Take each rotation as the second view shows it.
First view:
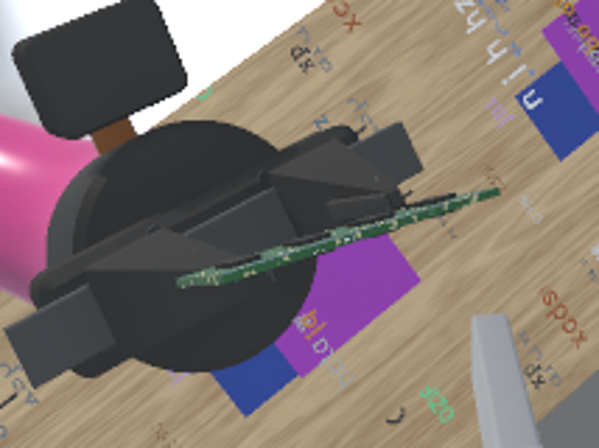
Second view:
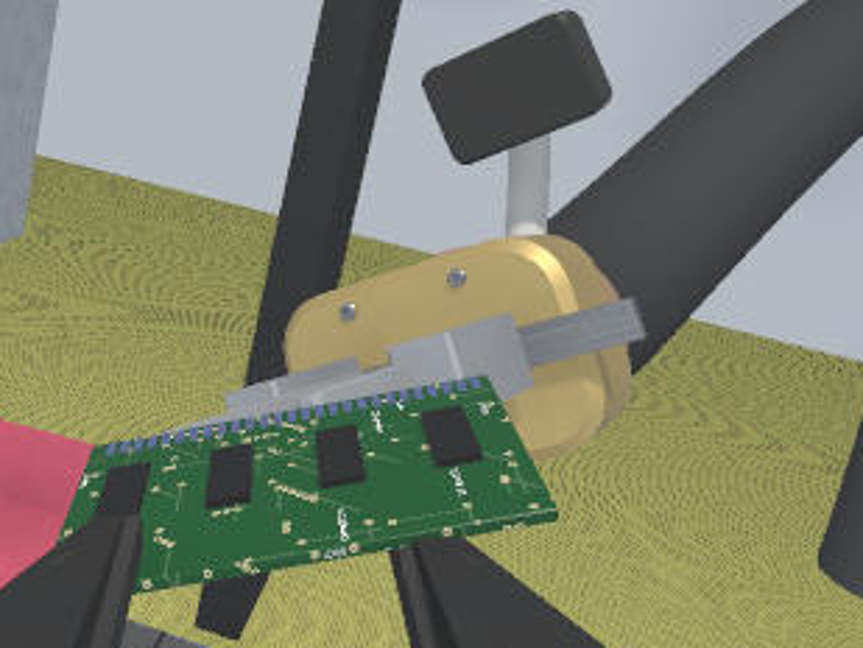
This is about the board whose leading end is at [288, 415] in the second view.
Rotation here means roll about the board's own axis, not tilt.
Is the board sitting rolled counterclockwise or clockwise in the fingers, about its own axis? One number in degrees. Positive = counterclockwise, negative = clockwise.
11
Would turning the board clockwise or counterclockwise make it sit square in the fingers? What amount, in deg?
11 degrees clockwise
